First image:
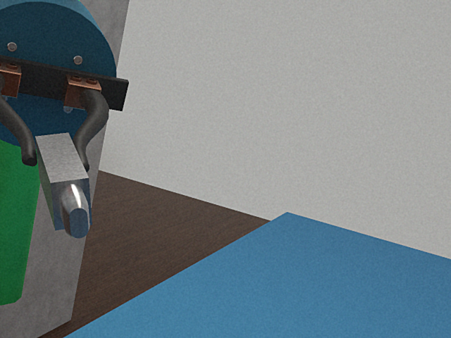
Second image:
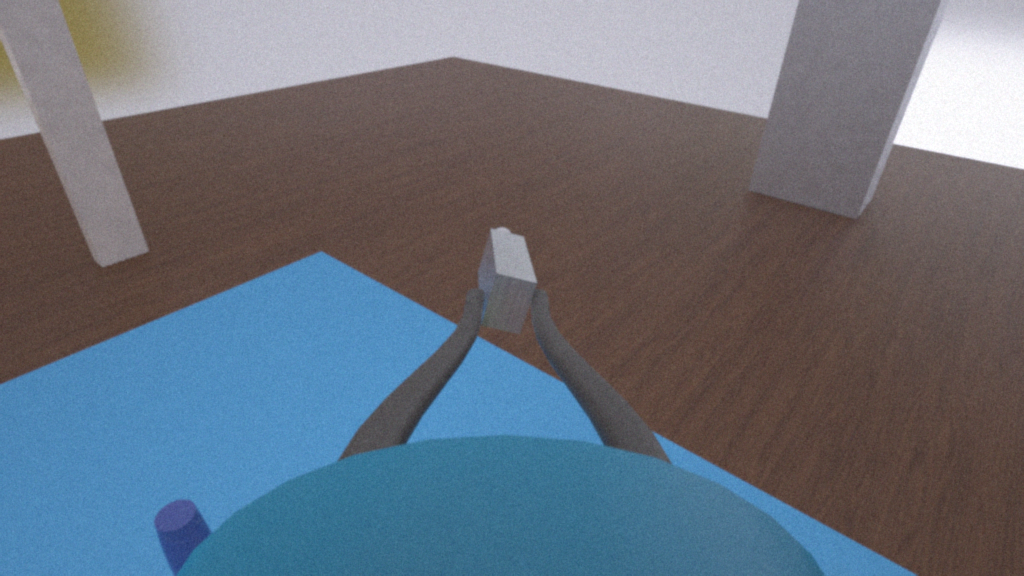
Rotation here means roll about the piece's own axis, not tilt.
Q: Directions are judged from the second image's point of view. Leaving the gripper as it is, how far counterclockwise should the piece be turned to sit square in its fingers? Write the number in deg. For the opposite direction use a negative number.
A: 16

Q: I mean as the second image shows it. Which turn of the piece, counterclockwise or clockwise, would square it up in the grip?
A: counterclockwise

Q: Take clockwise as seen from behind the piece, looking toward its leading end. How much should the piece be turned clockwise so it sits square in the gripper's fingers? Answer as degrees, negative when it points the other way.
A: -16

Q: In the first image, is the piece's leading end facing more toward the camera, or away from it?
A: toward
